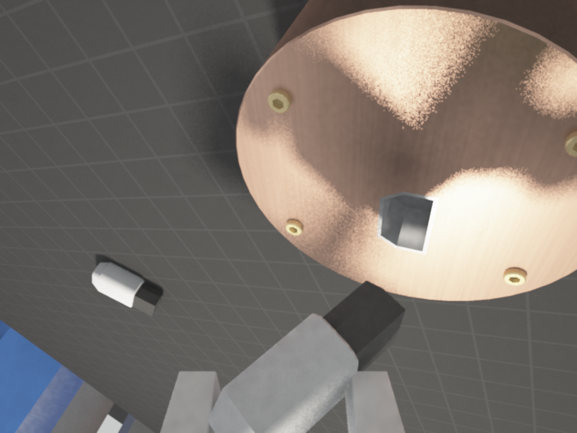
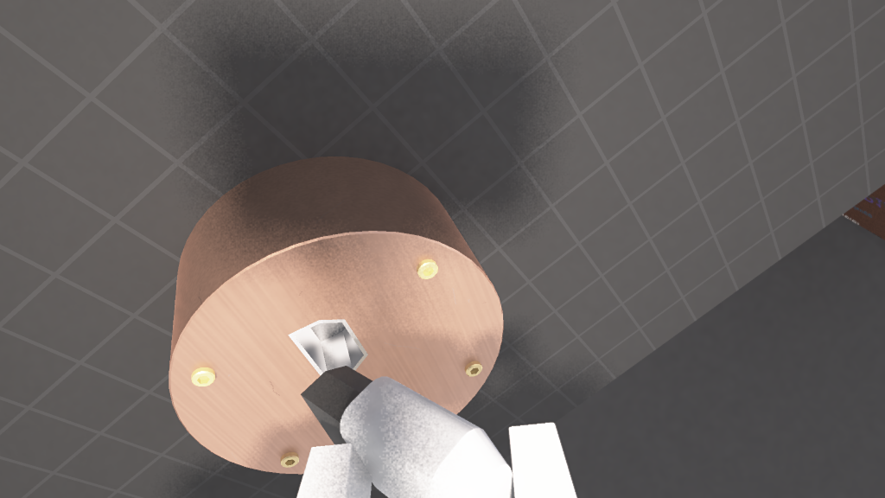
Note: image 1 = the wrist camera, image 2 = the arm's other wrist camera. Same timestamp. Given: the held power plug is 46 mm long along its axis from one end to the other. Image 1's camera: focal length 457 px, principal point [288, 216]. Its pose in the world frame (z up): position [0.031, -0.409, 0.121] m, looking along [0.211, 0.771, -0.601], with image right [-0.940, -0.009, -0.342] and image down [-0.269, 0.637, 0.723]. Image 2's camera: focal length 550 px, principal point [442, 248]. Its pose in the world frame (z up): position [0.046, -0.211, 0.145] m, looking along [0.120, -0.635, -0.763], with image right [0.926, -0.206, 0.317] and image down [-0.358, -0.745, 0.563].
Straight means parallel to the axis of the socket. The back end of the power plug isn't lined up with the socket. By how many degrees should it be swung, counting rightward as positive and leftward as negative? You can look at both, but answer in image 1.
+31°
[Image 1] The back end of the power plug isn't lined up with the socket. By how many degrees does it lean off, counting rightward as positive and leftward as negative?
-31°
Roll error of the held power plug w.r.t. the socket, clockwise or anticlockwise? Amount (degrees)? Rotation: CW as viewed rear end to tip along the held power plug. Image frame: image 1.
4° clockwise
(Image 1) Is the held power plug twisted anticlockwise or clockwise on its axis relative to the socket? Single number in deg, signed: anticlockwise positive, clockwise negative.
-4
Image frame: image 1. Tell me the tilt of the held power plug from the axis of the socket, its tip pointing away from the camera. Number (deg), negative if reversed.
-7
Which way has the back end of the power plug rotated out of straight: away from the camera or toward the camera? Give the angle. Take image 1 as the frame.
Away from the camera, 7°
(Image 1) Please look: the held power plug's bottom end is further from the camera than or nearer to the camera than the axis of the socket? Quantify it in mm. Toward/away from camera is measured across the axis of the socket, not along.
6 mm further
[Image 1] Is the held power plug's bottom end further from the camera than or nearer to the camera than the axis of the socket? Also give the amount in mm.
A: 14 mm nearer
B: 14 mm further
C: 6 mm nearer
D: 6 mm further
D
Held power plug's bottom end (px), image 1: [382, 309]
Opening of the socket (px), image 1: [404, 222]
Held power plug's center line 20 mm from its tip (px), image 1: [320, 364]
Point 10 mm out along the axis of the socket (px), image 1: [397, 252]
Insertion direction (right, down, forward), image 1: [0.34, -0.72, 0.60]
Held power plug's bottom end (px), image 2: [339, 404]
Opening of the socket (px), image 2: [332, 349]
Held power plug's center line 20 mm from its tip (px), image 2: [398, 443]
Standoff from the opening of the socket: 23 mm
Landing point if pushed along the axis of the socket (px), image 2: [323, 334]
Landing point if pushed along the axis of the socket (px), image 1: [401, 237]
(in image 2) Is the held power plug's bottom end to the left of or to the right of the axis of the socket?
Left
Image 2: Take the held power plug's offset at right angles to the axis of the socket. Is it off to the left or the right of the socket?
left
